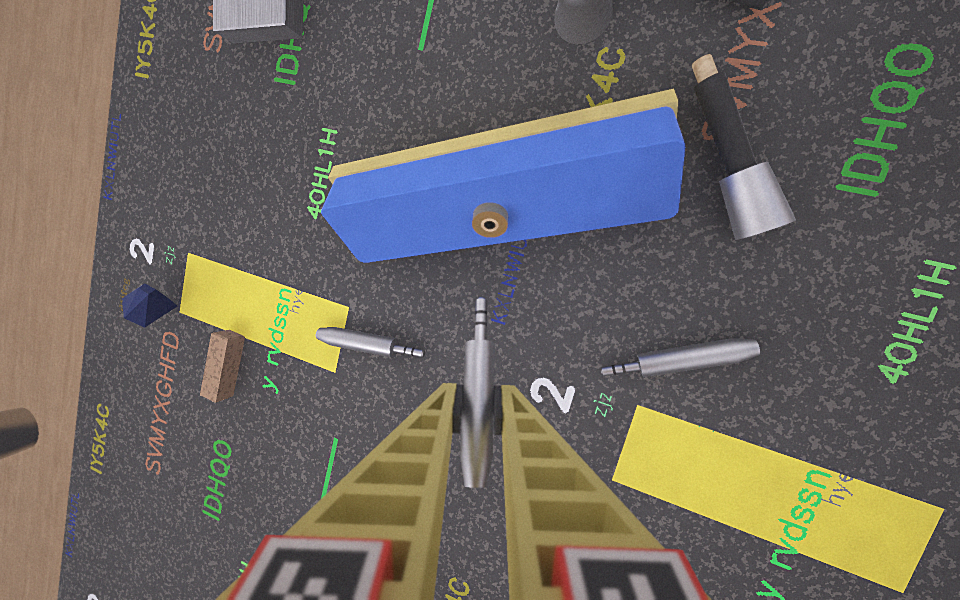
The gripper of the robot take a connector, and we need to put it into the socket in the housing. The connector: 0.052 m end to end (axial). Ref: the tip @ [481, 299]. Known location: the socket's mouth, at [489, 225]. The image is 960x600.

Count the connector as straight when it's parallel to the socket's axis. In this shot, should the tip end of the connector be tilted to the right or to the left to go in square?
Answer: It should be tilted to the right.

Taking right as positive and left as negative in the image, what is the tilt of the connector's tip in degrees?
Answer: -3.7°

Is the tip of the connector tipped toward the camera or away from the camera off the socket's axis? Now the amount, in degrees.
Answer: 13.4 deg toward

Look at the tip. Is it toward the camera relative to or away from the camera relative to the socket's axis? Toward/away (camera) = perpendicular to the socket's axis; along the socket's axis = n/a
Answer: Away

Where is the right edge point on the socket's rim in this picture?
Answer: [495, 225]

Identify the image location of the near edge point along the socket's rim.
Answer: [490, 220]

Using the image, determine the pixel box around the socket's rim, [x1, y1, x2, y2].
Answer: [483, 220, 495, 229]

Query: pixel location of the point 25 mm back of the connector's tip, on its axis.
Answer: [478, 381]

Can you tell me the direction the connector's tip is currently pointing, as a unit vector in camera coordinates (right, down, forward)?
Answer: [0.03, -0.93, 0.37]

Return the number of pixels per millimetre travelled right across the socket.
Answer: 2.9

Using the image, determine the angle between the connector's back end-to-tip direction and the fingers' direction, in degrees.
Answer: 51.0

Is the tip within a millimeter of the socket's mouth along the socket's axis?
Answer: No

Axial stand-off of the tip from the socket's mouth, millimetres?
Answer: 29.8 mm

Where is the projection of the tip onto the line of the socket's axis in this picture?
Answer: [482, 295]

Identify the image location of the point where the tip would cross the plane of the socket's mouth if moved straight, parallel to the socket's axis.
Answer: [488, 228]
